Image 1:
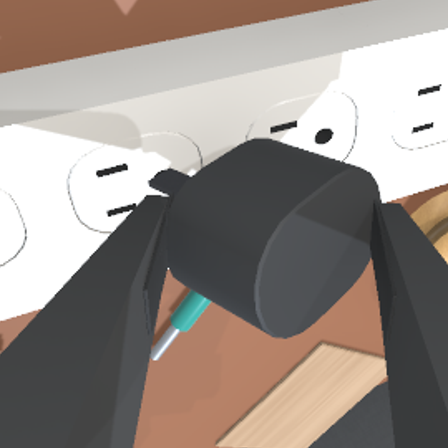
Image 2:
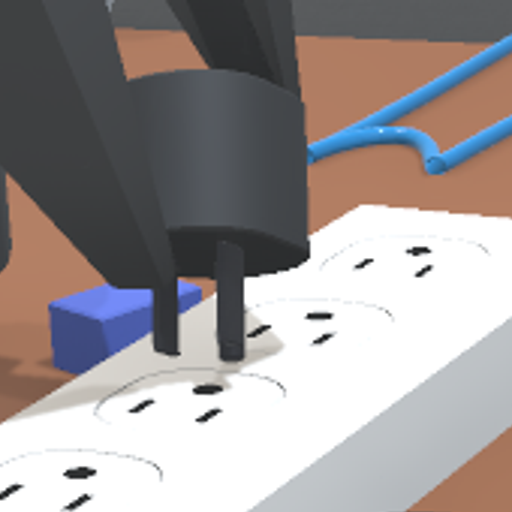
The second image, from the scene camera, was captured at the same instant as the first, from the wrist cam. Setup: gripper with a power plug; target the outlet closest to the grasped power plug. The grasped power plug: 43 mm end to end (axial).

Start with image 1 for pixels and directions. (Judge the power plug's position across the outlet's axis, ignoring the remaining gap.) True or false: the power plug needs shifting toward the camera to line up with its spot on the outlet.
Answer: True
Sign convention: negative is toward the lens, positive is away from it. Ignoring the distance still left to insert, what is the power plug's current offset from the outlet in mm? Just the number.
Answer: 1.2
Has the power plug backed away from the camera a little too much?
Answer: Yes
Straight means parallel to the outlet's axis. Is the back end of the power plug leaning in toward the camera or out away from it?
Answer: toward
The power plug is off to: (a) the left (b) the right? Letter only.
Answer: b
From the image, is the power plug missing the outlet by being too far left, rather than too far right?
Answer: No
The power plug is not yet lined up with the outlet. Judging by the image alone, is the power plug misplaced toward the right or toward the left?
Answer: Toward the right
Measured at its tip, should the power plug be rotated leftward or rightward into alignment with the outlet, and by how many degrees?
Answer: Rightward, 28°
